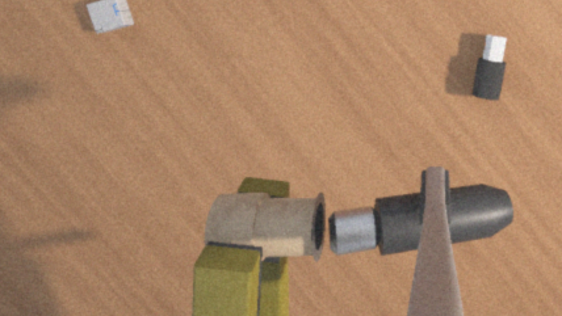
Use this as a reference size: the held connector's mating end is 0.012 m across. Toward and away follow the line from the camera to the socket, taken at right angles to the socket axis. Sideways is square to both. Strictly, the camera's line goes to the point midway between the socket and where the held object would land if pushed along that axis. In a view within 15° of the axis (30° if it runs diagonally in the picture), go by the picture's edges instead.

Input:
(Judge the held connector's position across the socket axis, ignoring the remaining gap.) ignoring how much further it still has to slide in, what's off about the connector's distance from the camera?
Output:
it's too far
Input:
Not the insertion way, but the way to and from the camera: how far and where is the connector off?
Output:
5 mm too far from the camera
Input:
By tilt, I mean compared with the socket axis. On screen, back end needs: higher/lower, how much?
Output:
Lower, 7°
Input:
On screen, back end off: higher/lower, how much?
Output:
Higher, 7°
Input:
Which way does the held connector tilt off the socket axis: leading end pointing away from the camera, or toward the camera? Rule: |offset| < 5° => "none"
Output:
toward
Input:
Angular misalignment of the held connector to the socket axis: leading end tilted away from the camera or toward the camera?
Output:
toward
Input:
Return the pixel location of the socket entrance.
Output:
(319, 226)
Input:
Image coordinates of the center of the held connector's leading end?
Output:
(329, 234)
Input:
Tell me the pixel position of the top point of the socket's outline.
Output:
(320, 202)
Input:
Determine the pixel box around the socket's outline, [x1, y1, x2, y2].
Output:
[314, 202, 323, 250]
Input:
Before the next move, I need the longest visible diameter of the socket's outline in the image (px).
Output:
48 px
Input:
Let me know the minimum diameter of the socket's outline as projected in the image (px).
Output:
9 px
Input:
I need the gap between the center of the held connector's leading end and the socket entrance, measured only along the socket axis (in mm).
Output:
2 mm
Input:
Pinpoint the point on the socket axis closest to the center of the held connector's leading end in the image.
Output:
(326, 225)
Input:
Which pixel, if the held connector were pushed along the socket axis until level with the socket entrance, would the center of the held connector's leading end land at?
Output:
(322, 234)
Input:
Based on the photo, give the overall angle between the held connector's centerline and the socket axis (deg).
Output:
14°
